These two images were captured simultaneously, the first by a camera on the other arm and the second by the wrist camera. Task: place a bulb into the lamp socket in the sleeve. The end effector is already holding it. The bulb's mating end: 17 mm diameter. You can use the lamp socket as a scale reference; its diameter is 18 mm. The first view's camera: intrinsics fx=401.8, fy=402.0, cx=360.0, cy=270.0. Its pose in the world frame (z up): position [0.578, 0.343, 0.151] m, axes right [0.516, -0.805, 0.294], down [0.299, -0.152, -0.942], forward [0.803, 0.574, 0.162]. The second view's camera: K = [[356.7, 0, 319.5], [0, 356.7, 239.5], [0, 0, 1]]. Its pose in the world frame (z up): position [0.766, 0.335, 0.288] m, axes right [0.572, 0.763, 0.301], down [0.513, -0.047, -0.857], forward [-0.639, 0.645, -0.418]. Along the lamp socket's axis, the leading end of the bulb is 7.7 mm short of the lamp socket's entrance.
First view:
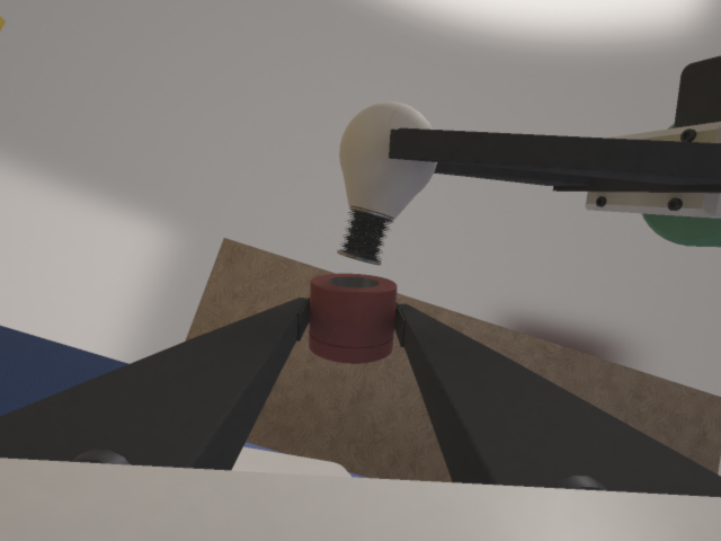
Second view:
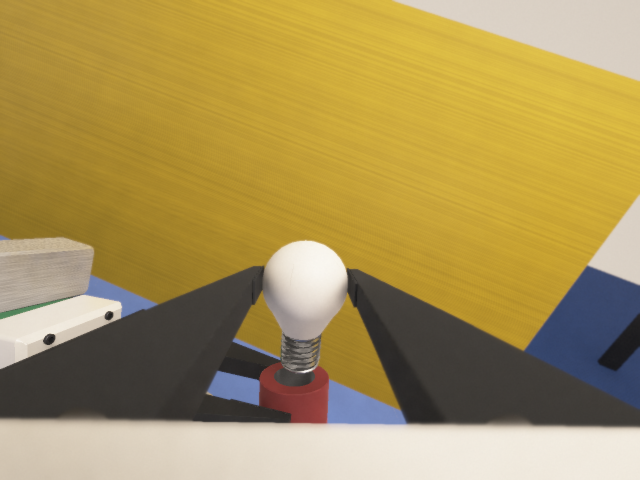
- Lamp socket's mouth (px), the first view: (354, 281)

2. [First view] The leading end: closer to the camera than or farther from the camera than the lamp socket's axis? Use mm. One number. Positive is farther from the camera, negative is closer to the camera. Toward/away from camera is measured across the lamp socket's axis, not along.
2

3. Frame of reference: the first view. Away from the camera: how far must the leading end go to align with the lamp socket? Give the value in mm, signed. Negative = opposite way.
-2
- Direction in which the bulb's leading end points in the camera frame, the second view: [-0.08, 0.93, 0.35]

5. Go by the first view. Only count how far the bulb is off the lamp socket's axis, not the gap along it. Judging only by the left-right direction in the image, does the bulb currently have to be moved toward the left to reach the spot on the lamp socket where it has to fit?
Yes

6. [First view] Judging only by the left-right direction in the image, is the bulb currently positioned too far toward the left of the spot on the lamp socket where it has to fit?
No
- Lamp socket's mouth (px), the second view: (294, 375)
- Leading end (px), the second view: (299, 361)
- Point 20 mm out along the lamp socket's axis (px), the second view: (295, 331)
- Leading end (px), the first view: (358, 259)

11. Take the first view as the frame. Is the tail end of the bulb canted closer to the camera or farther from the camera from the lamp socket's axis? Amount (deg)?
Farther, 6°

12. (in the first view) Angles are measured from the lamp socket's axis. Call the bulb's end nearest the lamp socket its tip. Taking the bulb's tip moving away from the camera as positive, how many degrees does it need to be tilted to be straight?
6°
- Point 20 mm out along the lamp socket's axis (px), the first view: (357, 224)
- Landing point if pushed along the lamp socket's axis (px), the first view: (357, 280)
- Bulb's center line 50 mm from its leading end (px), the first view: (398, 118)
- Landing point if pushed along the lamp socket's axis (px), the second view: (299, 378)
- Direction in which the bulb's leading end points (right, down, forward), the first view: [-0.27, 0.96, 0.08]

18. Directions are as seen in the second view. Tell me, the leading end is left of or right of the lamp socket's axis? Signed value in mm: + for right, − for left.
2
